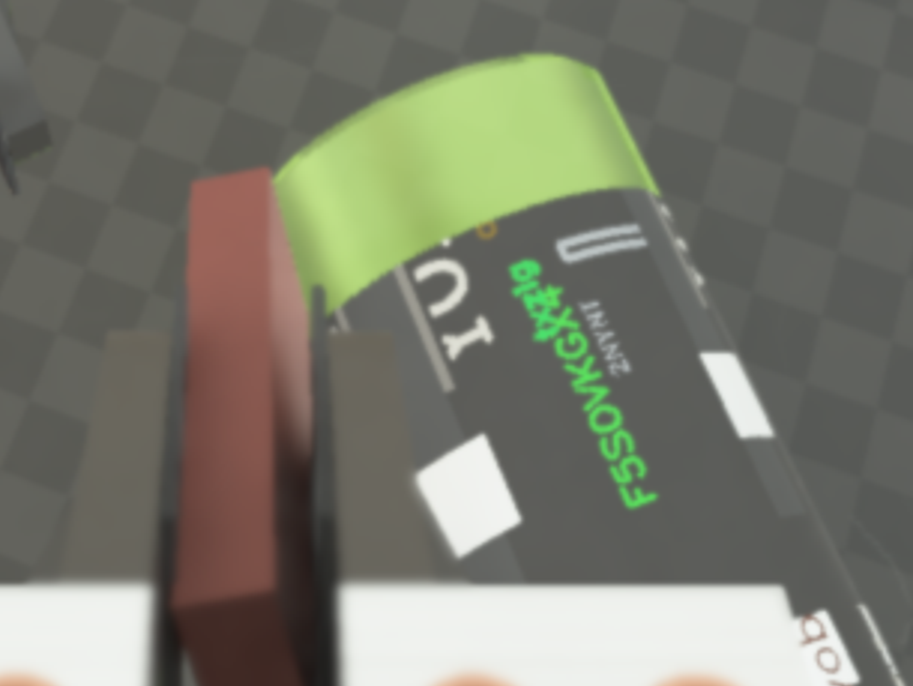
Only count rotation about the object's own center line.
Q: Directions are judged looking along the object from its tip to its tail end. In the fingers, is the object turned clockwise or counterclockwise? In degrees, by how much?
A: Clockwise, 13°
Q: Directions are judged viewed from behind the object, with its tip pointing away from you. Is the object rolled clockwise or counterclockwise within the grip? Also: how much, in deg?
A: Counterclockwise, 13°
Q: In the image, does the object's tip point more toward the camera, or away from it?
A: Away
